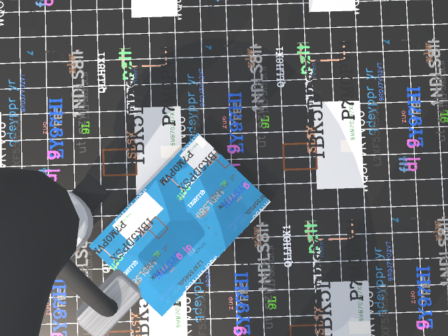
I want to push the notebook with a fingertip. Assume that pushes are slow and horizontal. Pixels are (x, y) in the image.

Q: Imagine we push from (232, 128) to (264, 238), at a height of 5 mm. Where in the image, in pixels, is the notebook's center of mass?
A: (180, 224)

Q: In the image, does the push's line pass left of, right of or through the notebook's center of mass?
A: Right of it

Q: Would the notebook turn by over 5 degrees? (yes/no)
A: yes
